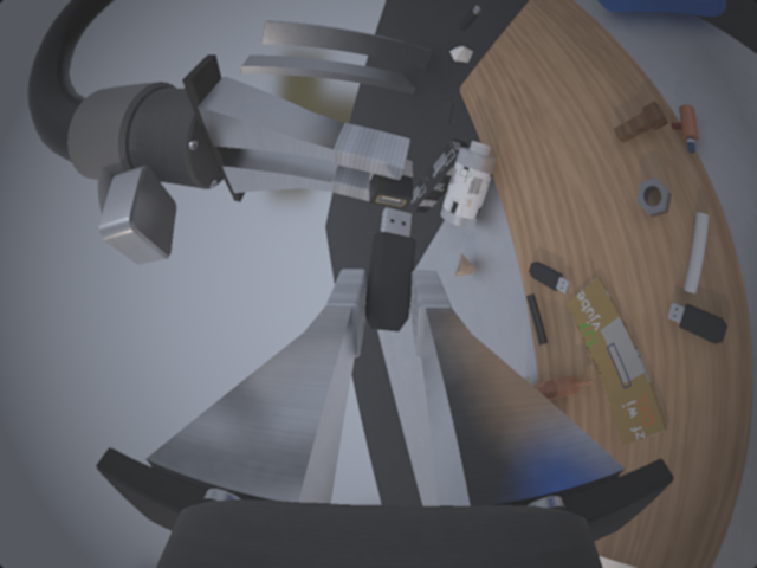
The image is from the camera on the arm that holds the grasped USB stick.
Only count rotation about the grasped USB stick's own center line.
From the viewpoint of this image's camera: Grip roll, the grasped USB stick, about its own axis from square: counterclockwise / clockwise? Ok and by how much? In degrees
20° clockwise

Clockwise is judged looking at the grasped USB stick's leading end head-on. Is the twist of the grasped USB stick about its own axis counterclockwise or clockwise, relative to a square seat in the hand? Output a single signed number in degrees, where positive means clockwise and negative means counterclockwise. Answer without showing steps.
-20

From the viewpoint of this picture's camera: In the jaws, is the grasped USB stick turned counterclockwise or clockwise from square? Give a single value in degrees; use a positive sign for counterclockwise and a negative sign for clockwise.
-20

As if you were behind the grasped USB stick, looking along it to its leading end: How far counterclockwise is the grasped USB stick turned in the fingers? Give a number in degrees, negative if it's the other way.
-20
